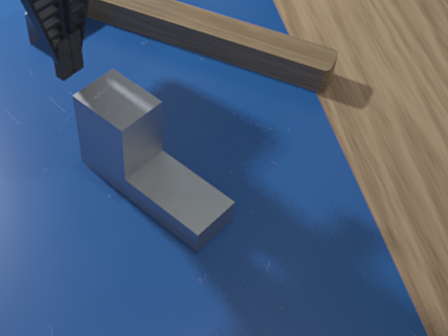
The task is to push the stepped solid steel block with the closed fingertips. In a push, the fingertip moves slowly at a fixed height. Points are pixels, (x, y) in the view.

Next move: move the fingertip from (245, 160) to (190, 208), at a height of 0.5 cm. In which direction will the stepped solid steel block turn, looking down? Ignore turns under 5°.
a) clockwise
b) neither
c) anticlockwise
a
